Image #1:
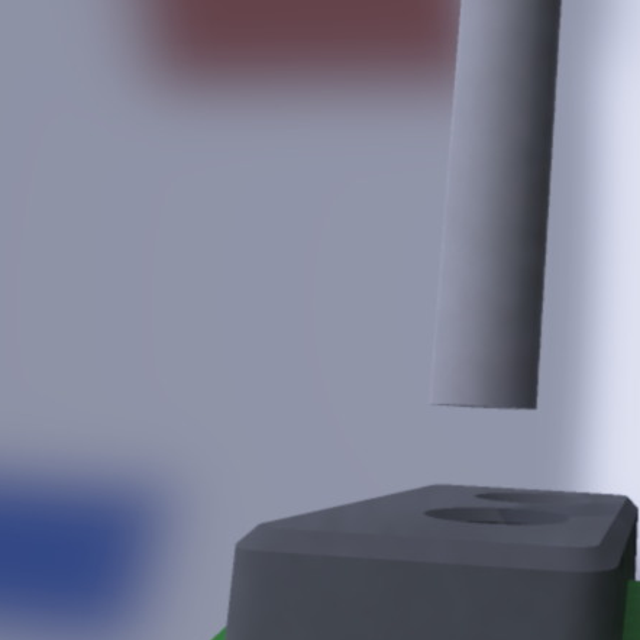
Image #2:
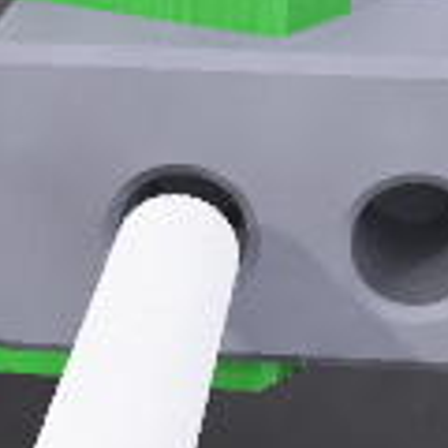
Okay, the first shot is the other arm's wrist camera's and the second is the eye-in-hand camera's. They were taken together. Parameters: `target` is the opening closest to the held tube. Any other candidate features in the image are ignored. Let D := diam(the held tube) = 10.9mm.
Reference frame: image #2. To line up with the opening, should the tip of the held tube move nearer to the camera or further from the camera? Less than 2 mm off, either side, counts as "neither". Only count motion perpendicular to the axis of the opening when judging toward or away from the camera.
Further
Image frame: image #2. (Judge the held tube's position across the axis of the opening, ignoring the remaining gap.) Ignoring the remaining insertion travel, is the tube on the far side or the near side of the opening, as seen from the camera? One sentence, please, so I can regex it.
It is on the near side.
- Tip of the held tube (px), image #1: [483, 406]
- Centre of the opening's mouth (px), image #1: [499, 515]
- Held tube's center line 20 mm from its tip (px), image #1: [496, 216]
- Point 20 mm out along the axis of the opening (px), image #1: [513, 315]
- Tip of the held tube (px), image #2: [177, 253]
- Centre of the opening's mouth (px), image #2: [181, 239]
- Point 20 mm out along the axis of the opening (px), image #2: [156, 319]
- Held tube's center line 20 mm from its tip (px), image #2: [150, 339]
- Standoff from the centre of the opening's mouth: 10.6 mm
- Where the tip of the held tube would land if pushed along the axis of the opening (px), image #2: [189, 213]
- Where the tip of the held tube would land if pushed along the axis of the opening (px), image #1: [475, 513]
